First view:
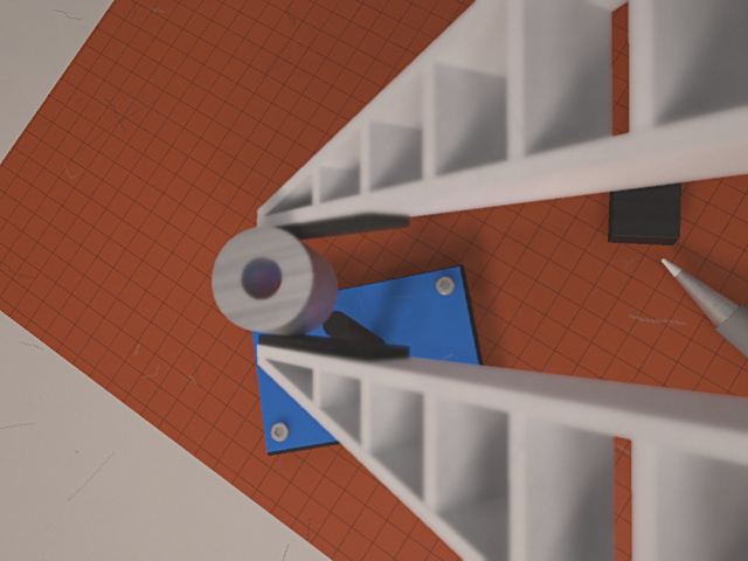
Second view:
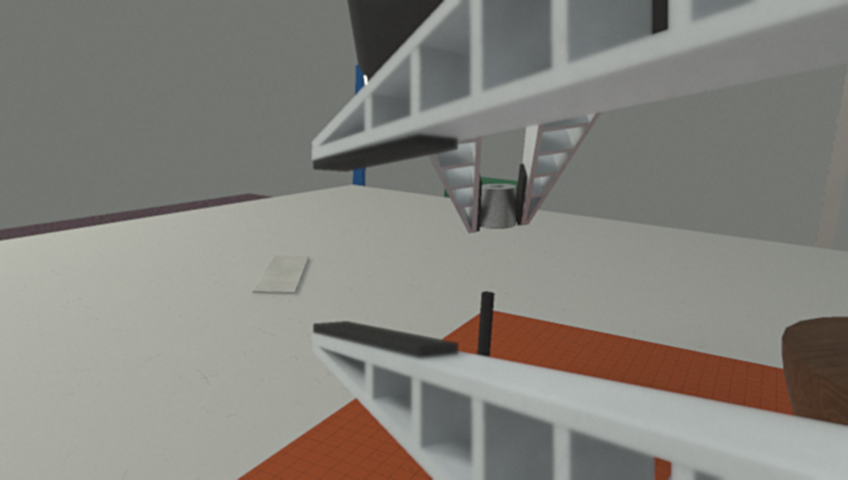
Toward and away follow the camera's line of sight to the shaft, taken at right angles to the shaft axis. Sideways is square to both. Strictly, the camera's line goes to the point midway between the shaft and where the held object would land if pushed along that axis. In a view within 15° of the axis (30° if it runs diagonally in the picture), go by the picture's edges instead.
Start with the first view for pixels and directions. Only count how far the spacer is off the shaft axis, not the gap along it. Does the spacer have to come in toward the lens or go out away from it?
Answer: in
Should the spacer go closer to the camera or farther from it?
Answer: Closer
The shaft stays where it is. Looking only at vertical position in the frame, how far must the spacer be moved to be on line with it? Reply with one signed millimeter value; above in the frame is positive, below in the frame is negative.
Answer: -2 mm
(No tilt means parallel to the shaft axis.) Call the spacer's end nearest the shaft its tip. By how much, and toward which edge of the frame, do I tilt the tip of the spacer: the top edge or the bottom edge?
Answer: 4° toward the bottom edge
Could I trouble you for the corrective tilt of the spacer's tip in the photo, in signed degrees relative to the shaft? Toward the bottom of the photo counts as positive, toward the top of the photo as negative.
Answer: +4°
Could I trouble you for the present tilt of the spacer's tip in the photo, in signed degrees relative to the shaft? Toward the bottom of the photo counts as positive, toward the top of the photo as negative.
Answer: -4°
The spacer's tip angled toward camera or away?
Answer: away
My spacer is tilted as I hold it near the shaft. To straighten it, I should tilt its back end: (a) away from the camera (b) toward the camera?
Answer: a
